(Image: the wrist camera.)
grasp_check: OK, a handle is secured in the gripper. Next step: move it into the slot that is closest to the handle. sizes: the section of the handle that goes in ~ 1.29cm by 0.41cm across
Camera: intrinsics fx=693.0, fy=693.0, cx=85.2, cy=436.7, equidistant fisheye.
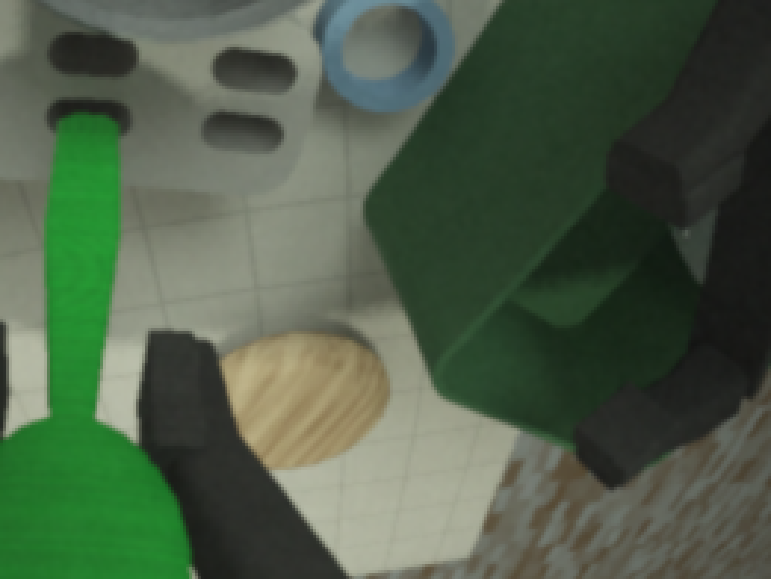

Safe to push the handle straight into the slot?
Yes. It's lined up and straight, so slide it straight in.
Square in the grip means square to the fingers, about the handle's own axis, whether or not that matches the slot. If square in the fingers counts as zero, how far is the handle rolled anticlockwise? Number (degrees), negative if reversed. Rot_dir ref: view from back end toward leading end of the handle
0.0
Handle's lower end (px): [89, 119]
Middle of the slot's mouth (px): [89, 119]
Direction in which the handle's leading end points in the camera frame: [0.03, -0.79, 0.61]
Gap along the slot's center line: 0.0001 m
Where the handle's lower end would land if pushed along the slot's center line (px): [89, 119]
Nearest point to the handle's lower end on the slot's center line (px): [89, 119]
